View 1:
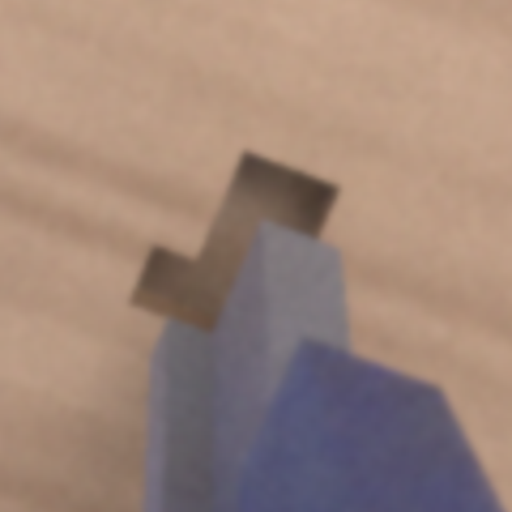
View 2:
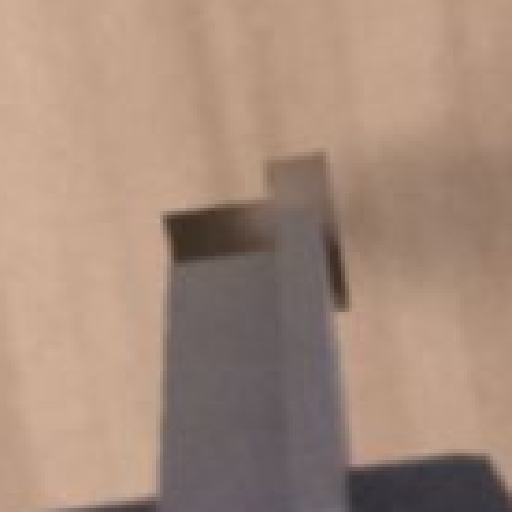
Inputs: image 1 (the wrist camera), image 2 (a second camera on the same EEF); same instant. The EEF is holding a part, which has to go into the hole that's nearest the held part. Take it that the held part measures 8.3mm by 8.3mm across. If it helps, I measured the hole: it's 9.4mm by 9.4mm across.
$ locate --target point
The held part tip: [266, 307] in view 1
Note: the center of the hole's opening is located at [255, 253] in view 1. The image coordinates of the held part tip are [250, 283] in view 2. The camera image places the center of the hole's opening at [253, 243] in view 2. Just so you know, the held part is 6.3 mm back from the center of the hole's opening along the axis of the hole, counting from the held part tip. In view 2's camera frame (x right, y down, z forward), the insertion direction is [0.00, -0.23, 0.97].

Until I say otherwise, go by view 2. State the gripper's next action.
It's lined up and straight, so push it straight in.
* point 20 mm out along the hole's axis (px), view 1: [262, 444]
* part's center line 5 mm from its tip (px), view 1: [269, 354]
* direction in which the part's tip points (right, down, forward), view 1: [0.00, -0.24, 0.97]
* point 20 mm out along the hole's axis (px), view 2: [259, 407]
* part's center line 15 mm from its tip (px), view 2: [254, 412]
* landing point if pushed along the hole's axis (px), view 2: [249, 237]
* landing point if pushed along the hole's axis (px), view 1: [264, 253]
